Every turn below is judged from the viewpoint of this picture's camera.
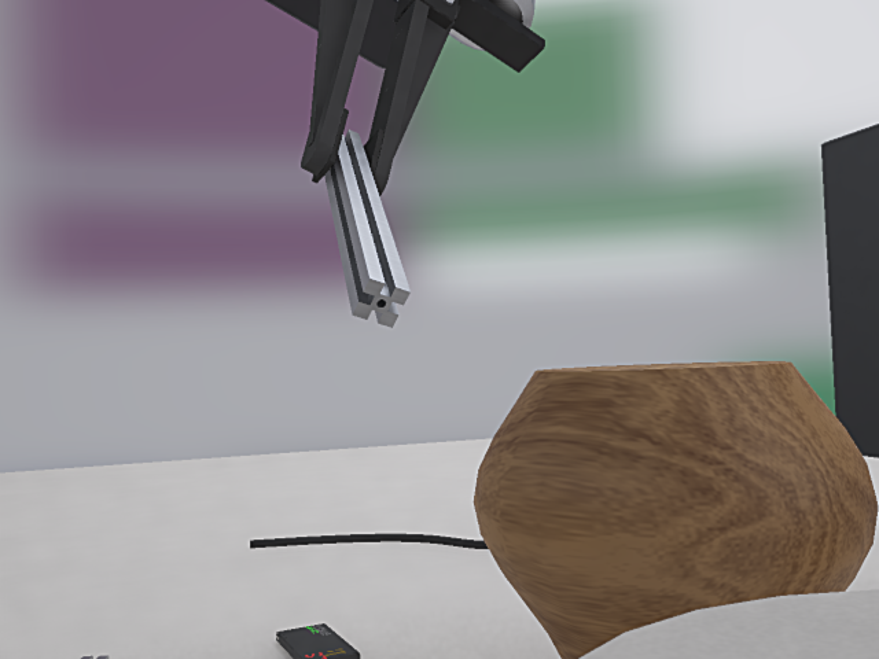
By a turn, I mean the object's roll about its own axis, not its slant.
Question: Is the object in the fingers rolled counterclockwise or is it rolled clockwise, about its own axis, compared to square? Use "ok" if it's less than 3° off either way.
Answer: counterclockwise

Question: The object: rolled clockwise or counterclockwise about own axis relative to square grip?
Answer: counterclockwise
